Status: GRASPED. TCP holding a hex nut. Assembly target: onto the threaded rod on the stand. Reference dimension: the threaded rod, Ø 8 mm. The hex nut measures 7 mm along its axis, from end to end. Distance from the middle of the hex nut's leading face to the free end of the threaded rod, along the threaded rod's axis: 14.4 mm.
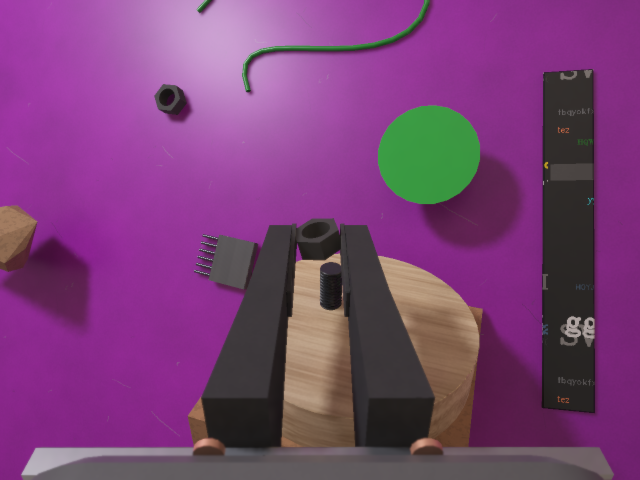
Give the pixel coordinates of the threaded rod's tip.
(331, 268)

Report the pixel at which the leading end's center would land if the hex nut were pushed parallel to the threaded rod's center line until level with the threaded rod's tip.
(320, 285)

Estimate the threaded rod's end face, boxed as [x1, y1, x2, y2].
[320, 261, 342, 274]

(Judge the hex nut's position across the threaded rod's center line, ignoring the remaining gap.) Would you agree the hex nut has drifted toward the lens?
Yes

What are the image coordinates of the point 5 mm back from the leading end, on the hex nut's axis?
(317, 234)

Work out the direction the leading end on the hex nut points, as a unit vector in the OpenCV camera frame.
[0.23, 0.82, 0.52]

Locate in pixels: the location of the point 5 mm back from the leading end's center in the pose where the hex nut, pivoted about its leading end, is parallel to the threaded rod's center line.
(320, 234)

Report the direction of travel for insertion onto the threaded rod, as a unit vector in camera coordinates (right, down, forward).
[0.00, 0.85, 0.53]

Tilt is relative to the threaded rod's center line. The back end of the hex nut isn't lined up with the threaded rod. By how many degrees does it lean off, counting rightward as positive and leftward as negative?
-13°

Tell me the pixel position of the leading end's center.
(320, 248)
